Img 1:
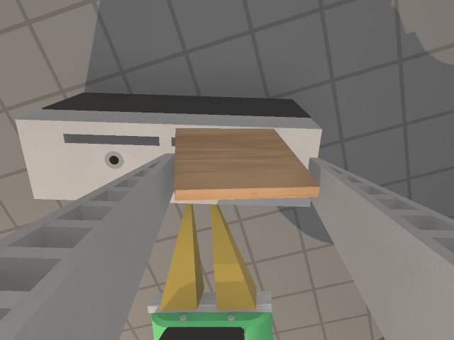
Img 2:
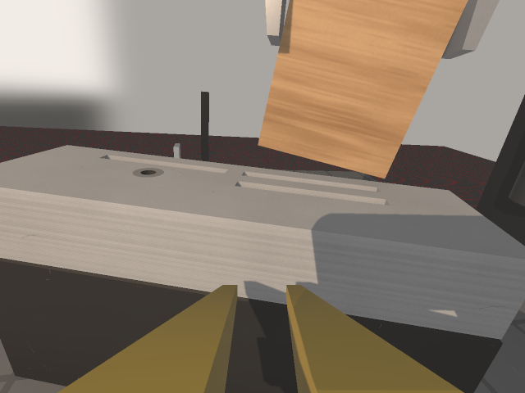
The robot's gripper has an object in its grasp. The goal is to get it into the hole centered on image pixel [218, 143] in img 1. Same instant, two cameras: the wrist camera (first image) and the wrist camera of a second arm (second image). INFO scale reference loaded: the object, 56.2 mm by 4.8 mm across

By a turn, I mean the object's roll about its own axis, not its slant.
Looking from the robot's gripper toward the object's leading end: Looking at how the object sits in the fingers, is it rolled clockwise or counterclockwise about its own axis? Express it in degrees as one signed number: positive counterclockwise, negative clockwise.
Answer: -1
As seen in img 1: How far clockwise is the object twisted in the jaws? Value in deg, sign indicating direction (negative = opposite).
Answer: 1
